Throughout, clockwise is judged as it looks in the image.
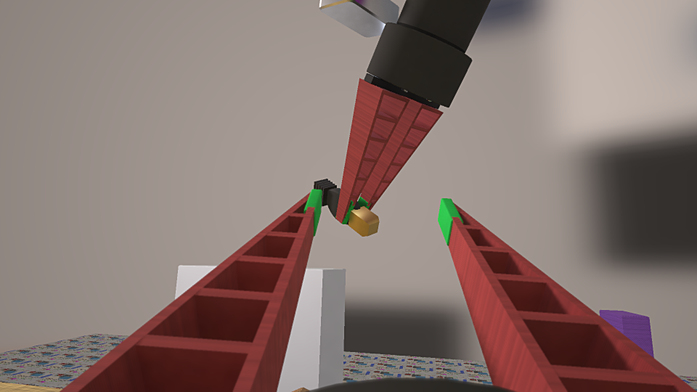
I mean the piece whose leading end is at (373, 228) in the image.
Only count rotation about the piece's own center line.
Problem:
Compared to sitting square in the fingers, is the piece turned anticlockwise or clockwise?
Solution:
anticlockwise
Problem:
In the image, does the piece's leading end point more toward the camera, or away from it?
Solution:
toward
